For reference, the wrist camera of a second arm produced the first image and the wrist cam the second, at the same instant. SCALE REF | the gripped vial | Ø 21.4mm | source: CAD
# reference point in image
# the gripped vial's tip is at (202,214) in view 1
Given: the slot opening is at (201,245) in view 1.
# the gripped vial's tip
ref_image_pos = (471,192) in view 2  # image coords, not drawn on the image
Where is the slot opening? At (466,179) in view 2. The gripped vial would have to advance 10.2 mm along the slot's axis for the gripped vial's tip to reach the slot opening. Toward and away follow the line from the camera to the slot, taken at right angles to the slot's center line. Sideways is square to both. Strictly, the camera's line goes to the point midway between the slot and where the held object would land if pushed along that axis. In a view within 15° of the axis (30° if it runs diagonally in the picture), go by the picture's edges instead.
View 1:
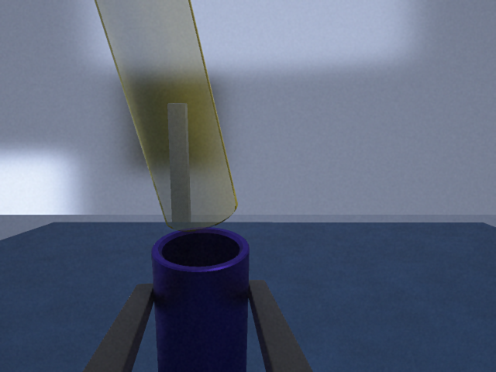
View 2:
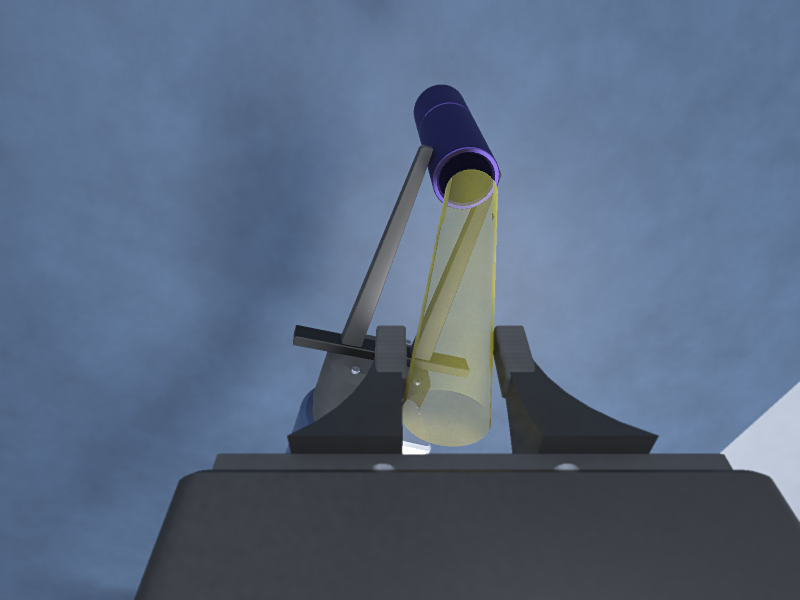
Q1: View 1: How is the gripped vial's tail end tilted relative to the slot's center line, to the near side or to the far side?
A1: near side
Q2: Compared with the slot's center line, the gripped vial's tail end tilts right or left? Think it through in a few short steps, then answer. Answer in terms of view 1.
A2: Leading end at (202,214)
50 mm back along its center line: (152,31)
If it were straight, that would be at (199,28)
The difference has a component of 47.1 px left
At about 4.13 px/mm, that's 47.1 / 4.13 = 11.4 mm
Its tail end leans asin(11.4 / 50) = 13° that way, so its leading end points right
Answer: left
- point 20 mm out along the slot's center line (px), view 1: (200,181)
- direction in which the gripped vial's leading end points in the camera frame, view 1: [0.20, 0.91, 0.36]
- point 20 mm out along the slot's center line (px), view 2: (475,203)
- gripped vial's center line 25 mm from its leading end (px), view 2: (467,223)
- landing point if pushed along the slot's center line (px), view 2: (466,181)
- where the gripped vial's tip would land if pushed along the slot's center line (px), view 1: (203,246)
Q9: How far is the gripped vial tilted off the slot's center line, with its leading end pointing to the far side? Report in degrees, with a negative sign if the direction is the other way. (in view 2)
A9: 6
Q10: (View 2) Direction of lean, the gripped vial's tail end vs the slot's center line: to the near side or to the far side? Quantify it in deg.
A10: 6° to the near side
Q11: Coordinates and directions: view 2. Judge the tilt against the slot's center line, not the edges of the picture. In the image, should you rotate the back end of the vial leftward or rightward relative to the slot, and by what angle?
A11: Rightward, 12°
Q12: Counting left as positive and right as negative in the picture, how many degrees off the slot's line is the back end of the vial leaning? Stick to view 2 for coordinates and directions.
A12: 12°
